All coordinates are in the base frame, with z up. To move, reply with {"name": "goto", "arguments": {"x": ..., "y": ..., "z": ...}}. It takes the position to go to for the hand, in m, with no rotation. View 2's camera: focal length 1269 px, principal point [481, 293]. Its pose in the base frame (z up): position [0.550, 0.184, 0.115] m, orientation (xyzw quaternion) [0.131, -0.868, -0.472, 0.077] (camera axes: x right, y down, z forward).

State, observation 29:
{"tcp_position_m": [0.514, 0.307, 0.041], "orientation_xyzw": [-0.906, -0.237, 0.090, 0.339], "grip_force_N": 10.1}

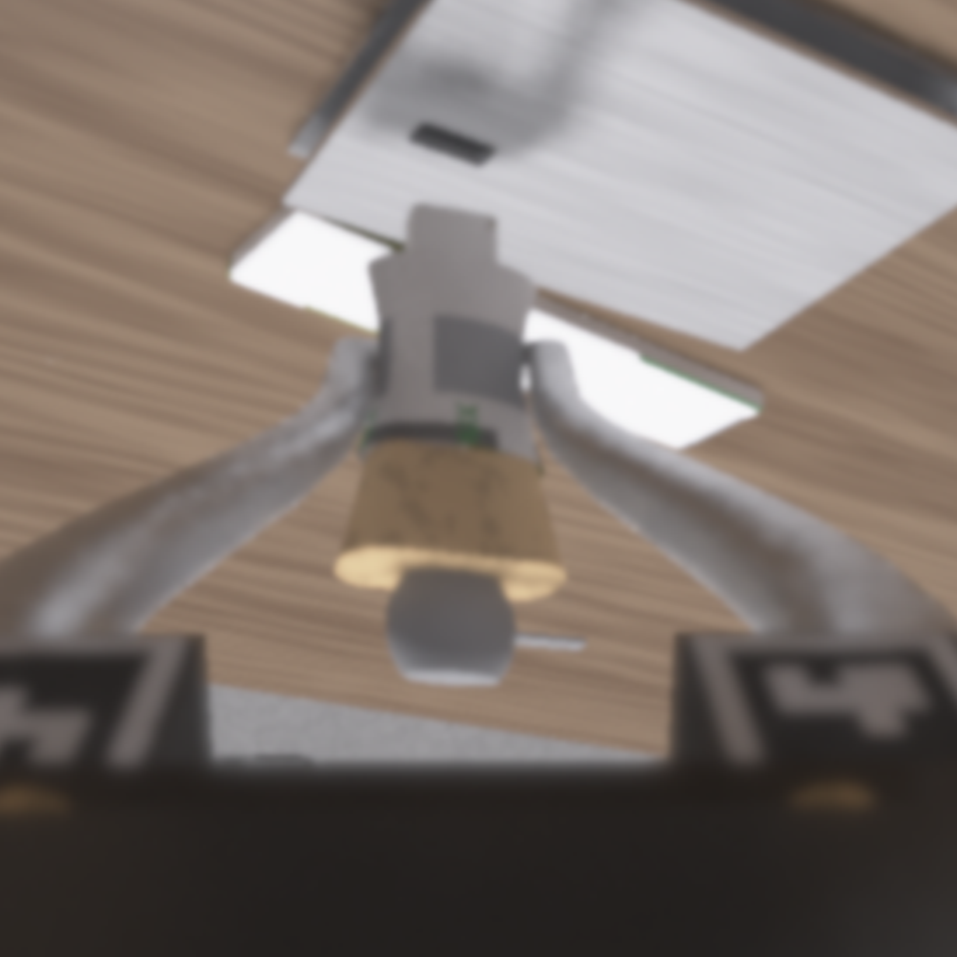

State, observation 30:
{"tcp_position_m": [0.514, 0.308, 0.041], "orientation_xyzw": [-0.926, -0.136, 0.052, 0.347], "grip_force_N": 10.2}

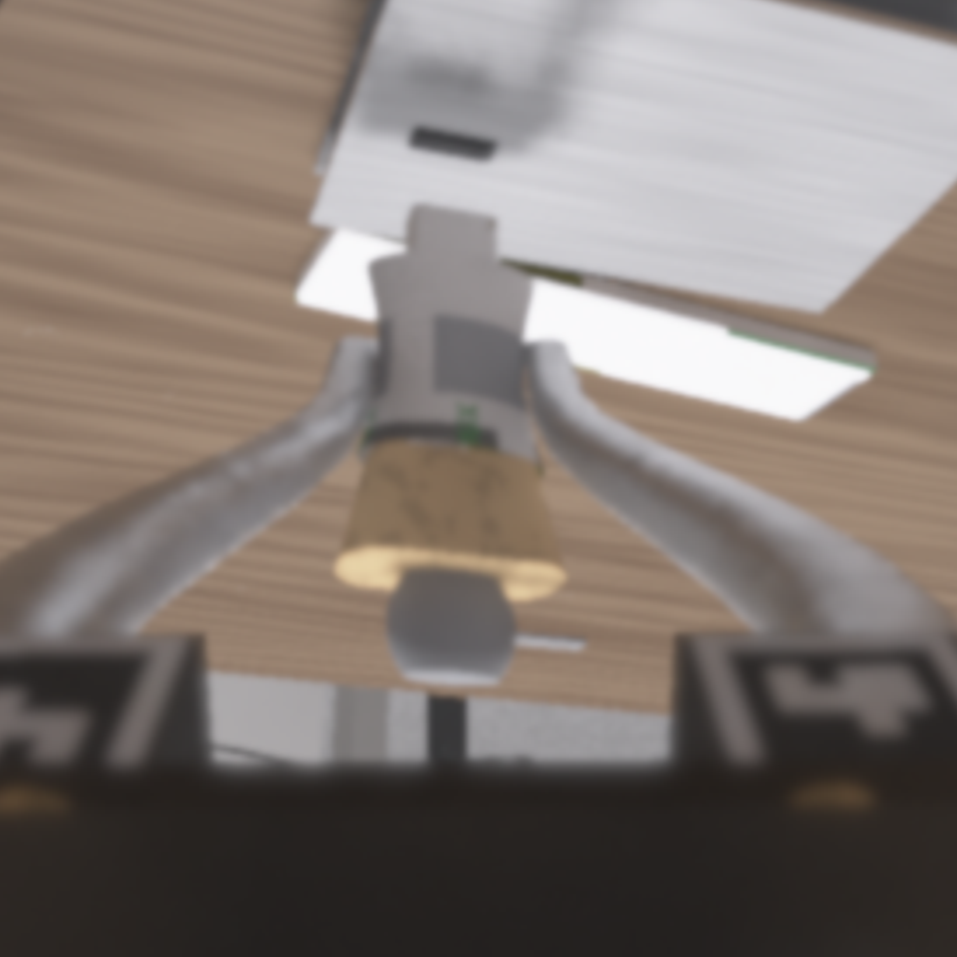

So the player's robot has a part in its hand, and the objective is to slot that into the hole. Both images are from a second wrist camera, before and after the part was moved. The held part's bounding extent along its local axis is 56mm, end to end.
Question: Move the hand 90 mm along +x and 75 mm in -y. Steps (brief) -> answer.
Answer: Now at [0.514, 0.308, 0.041]
Move by [0.090, -0.075, 0.000]
x: 0.514 + 0.090 = 0.604
y: 0.308 - 0.075 = 0.233
z: 0.041 + 0.000 = 0.041
Answer: {"name": "goto", "arguments": {"x": 0.604, "y": 0.233, "z": 0.041}}
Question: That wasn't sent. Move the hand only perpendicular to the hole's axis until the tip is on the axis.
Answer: {"name": "goto", "arguments": {"x": 0.514, "y": 0.308, "z": 0.041}}
